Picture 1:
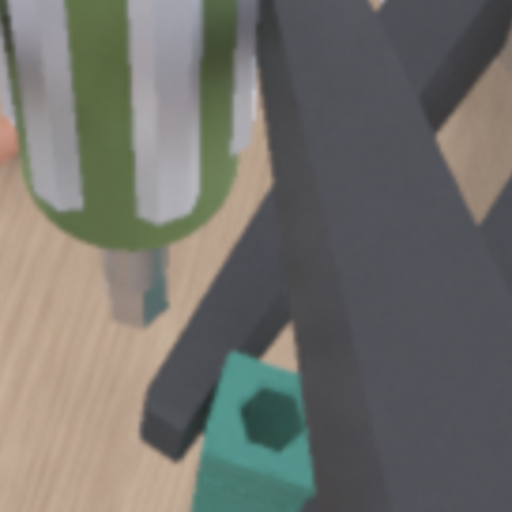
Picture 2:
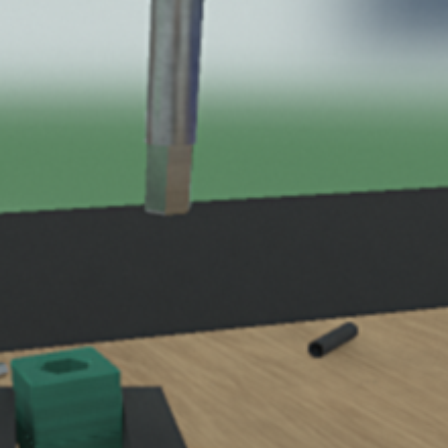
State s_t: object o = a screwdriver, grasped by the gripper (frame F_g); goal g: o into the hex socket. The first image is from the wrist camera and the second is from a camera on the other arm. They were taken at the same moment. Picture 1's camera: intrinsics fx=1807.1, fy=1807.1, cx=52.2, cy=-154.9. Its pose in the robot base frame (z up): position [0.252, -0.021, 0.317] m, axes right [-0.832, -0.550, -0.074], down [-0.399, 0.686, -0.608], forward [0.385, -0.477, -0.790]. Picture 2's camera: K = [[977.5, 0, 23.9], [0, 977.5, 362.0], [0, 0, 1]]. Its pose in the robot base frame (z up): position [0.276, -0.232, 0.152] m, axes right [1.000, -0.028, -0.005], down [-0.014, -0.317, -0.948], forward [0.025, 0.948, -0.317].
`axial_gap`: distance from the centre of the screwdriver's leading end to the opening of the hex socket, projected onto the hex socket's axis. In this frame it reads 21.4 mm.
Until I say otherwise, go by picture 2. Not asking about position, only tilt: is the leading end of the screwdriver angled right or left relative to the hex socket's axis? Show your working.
Leading end at [167, 210]
20 mm back along its center line: [173, 70]
If it were straight, that would be at [164, 71]
The difference has a component of 9.6 px right
At about 7.11 px/mm, that's 9.6 / 7.11 = 1.4 mm
Its rear end leans asin(1.4 / 20) = 4° that way, so its leading end points left
Answer: Left
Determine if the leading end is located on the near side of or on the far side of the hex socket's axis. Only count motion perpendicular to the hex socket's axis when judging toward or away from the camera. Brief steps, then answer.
Picture 2: leading end at [167, 210], hex socket at [63, 363]
Picture 1: leading end at [136, 301], hex socket at [272, 417]
Let g be the gap along the axis, d the offset away from picture 2's camera, and s the offset to the right in picture 2
s ≈ 16.5 mm
In picture 2 it looks 21.8 mm out along the axis: 0.94 g + 0.34 d - 0.02 s = 21.8
In picture 1 it looks 7.4 mm out along the axis: 0.34 g - 0.88 d + 0.34 s = 7.4
Solving: g = 21.3 mm, d = 6.2 mm
Answer: Far side
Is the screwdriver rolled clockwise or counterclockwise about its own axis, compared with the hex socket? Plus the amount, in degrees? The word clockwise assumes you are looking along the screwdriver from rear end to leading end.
1° counterclockwise
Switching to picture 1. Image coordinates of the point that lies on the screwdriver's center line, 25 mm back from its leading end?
[131, 192]
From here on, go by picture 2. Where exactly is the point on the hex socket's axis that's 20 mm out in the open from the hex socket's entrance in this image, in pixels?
[55, 234]
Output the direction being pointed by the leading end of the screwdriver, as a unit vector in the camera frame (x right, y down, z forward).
[0.00, 0.94, 0.35]
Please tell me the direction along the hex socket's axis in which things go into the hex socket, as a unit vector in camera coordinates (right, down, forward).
[0.07, 0.94, 0.33]
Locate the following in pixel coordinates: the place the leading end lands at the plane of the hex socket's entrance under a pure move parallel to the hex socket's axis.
[170, 346]
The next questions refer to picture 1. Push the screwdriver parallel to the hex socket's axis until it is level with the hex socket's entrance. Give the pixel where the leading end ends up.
[131, 370]
